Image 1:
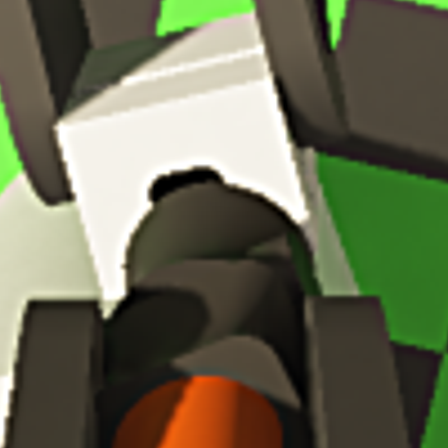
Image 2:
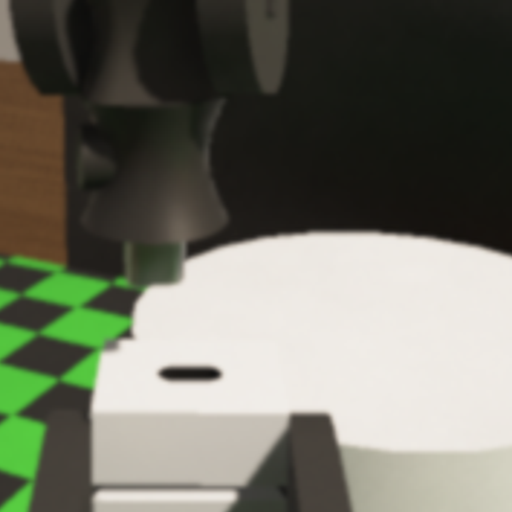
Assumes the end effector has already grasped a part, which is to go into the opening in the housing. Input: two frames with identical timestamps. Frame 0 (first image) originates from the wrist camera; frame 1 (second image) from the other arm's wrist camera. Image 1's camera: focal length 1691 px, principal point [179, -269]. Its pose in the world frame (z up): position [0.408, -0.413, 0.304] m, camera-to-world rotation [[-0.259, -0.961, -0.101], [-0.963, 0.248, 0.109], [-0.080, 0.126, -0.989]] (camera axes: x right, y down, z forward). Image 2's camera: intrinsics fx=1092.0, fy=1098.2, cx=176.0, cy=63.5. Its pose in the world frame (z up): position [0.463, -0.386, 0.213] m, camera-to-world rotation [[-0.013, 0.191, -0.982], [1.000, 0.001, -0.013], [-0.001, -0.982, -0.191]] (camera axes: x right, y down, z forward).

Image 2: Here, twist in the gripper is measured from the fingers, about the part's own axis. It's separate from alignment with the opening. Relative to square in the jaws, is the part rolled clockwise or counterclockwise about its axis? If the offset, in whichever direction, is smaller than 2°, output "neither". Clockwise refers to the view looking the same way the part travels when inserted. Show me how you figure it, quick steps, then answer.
Across its tip, its midline runs from [125, 283] to [184, 279]
Square in the fingers, that would run from [126, 278] to [183, 284]
So it's rolled about 25° counterclockwise
Final answer: Counterclockwise
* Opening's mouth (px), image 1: [186, 190]
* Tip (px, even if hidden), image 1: [223, 237]
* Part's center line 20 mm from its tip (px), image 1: [208, 353]
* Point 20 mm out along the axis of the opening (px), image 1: [168, 290]
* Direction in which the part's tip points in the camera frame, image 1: [0.08, -0.13, 0.99]
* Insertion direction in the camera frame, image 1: [0.08, -0.13, 0.99]
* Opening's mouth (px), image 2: [190, 373]
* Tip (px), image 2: [155, 281]
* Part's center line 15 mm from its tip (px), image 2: [154, 146]
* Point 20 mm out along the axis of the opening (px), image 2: [190, 197]
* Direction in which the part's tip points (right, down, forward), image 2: [0.00, 0.98, 0.19]
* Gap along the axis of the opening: 10.3 mm
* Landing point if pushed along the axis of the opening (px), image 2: [155, 370]
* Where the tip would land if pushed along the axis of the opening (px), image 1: [229, 188]
